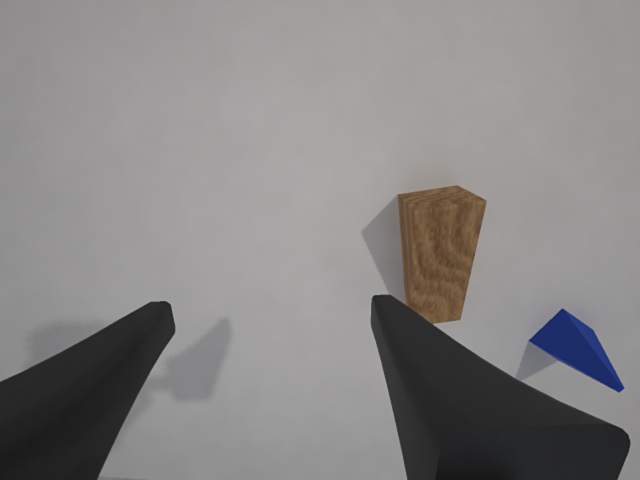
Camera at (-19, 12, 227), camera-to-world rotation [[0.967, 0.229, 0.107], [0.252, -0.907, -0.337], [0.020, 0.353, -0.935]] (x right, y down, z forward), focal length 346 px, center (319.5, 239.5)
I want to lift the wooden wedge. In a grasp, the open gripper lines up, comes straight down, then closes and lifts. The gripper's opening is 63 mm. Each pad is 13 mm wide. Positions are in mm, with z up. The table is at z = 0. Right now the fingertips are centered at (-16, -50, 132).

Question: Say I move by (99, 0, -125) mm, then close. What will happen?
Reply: It's held firmly, and lifts cleanly.
